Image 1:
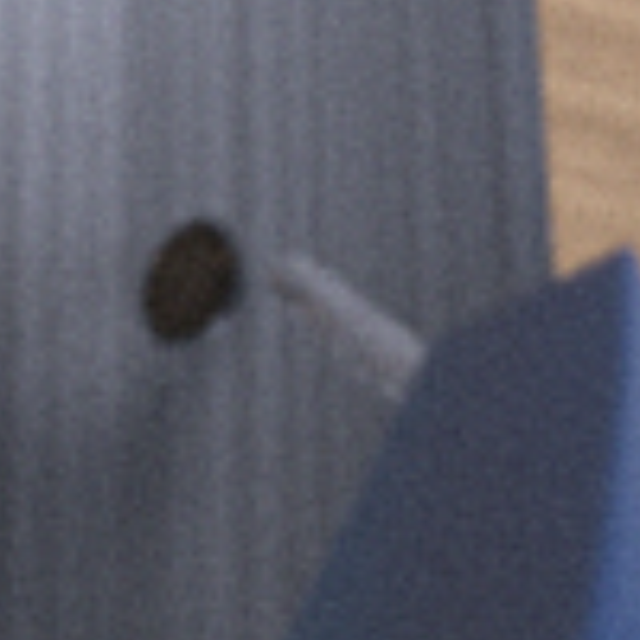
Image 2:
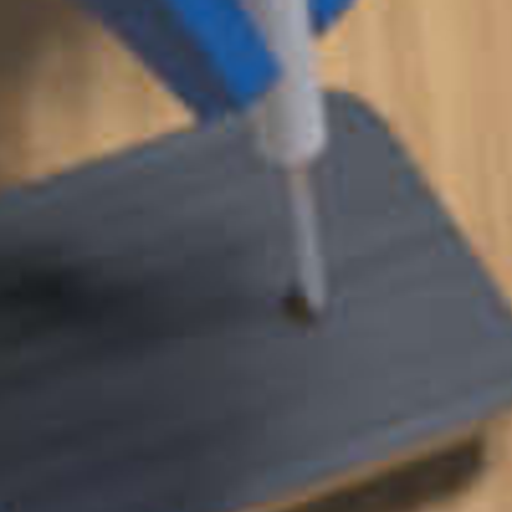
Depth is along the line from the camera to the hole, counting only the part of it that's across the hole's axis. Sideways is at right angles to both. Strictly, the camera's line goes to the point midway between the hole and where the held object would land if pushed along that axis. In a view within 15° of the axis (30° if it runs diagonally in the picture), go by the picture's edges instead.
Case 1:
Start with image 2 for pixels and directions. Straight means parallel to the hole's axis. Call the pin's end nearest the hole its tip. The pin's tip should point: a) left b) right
a
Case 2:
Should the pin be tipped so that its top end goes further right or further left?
right
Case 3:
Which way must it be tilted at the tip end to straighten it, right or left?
left
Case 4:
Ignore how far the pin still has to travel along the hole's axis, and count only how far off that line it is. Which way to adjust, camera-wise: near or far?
Far.
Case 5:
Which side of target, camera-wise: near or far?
Near.
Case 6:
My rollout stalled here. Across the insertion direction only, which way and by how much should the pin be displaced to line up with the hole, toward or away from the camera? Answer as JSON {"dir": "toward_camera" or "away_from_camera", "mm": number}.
{"dir": "away_from_camera", "mm": 2.8}
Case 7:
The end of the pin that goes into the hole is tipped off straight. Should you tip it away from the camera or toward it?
away
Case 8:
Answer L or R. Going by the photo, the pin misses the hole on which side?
R
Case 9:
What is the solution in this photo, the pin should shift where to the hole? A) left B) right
A
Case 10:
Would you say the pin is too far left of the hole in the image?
No
